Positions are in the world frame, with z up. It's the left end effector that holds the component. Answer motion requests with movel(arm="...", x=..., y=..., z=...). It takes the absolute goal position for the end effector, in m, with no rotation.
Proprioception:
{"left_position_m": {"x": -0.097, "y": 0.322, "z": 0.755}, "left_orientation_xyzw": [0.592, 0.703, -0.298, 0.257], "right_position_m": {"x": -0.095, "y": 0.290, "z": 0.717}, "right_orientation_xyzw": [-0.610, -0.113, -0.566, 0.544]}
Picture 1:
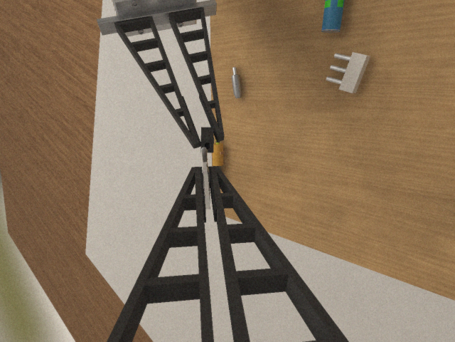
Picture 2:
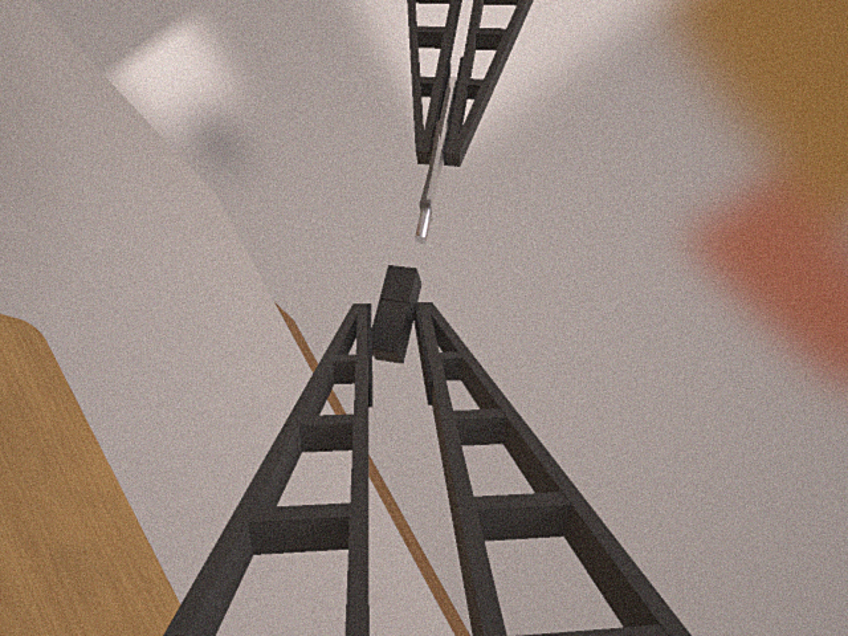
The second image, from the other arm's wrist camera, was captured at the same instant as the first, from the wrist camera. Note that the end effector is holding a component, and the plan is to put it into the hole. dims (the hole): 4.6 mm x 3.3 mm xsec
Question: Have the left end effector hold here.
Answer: movel(arm="left", x=-0.097, y=0.322, z=0.755)
